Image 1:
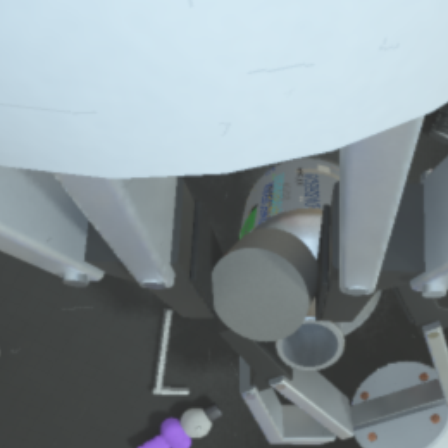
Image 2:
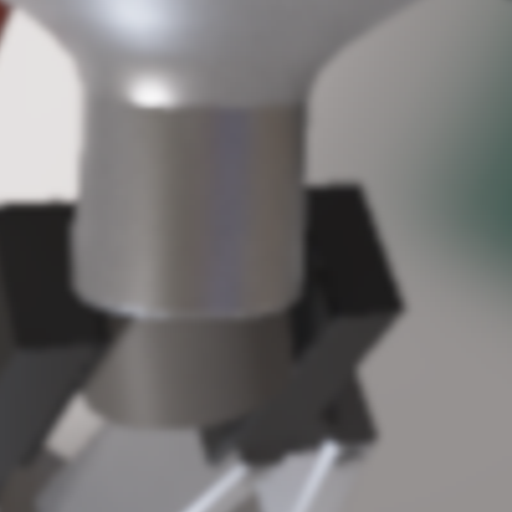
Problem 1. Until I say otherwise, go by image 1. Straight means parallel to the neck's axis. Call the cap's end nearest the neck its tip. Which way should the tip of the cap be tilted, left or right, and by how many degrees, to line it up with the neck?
Left, 13 degrees

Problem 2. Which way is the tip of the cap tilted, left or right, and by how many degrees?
Right, 13 degrees

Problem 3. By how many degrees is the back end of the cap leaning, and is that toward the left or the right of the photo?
13°, toward the left.

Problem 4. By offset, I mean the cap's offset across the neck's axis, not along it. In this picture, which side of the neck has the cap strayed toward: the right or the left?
It has strayed toward the left.

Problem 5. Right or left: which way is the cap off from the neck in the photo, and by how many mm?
Left, 10.7 mm

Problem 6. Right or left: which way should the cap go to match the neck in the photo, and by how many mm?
Right, 10.7 mm

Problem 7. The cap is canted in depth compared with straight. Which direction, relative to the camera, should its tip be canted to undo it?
Toward the camera

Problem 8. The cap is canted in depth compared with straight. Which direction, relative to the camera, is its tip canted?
Away from the camera

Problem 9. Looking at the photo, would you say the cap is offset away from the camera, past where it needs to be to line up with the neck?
No

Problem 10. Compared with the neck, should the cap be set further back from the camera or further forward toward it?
Further back

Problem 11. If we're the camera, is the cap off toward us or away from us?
toward us
